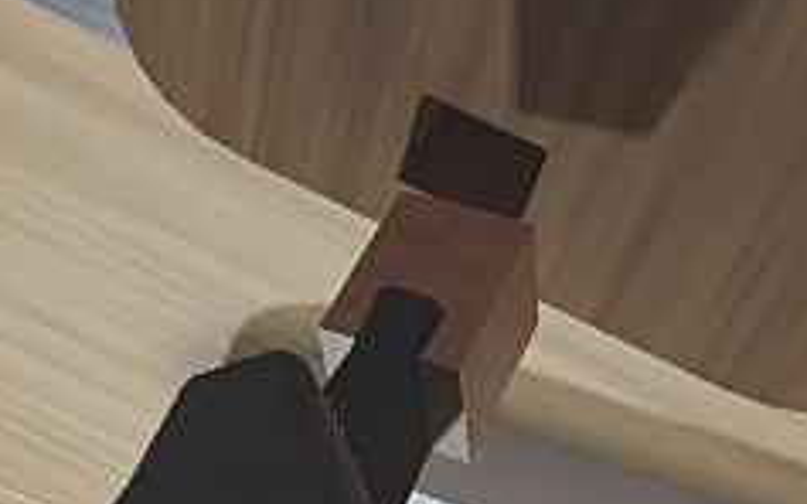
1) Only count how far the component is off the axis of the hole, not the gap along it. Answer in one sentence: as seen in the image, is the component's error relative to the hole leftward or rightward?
Its error is rightward.

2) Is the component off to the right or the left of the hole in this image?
The right

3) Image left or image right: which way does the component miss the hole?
Image right

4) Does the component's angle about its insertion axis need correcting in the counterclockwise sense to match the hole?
No.

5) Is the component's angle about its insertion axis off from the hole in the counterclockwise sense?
Yes.

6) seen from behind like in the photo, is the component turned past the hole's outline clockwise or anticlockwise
anticlockwise

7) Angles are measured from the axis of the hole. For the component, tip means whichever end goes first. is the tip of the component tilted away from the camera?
no

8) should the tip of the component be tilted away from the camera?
yes

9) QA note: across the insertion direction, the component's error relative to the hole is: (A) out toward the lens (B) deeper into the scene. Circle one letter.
A
